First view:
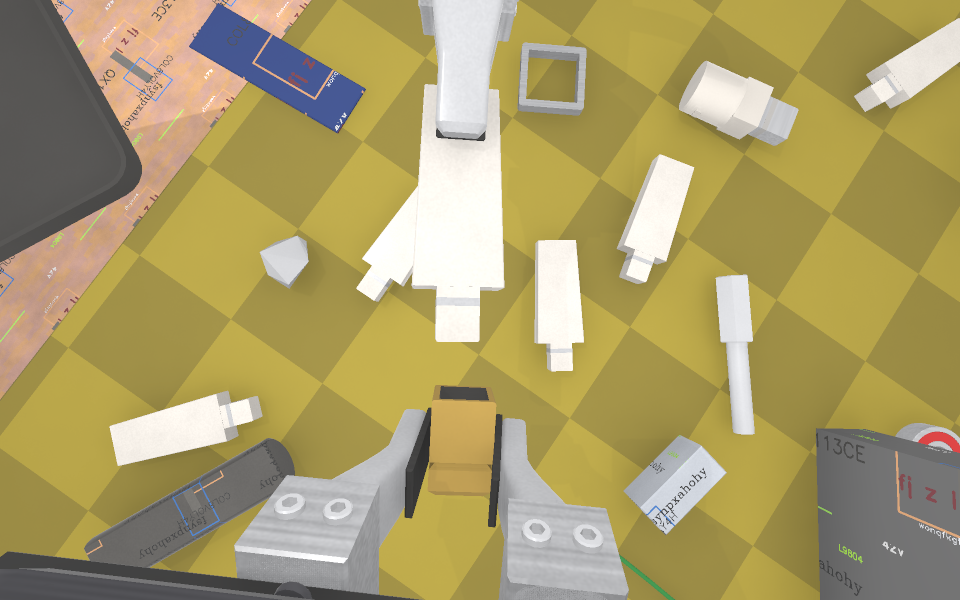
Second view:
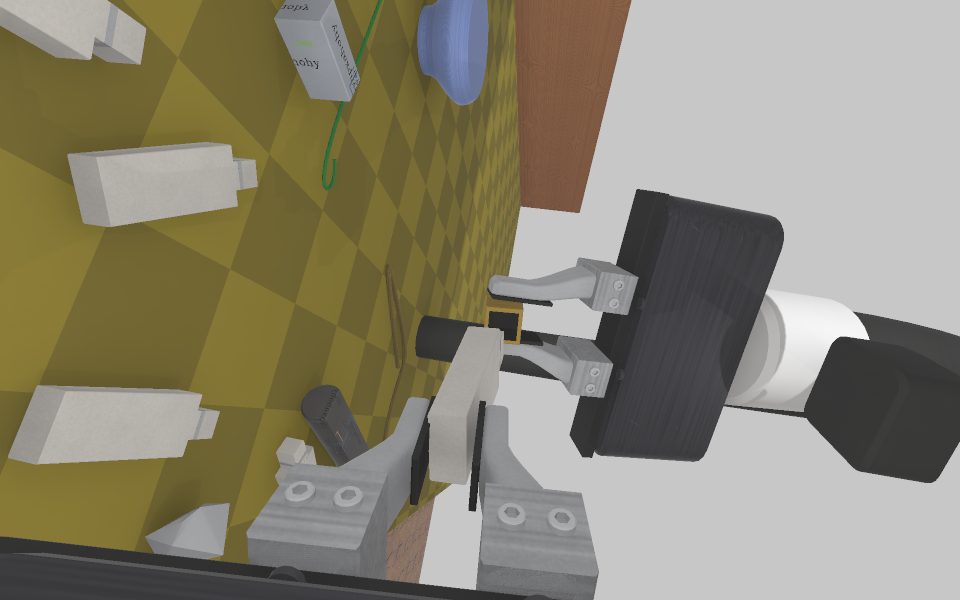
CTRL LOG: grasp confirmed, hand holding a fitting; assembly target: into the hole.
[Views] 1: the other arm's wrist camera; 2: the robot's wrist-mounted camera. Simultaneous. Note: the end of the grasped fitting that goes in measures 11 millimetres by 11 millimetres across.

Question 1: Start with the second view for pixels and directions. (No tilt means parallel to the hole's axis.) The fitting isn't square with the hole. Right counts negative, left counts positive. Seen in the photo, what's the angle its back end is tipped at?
6.6°

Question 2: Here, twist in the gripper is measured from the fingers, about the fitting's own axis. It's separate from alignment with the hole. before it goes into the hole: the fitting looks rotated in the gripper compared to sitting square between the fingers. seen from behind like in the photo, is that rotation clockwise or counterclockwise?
counterclockwise

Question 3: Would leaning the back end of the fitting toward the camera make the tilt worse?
No

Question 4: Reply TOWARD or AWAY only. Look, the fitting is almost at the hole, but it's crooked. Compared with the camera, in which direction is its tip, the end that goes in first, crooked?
TOWARD

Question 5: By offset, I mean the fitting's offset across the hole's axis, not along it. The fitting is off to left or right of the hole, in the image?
Left

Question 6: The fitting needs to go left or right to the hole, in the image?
Right

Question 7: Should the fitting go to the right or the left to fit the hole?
It should go to the right.

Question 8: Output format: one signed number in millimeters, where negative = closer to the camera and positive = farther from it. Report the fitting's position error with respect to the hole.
2.5

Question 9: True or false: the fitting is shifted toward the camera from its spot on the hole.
False

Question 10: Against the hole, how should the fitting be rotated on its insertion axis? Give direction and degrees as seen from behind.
Clockwise 3.5°

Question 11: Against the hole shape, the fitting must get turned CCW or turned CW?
CW
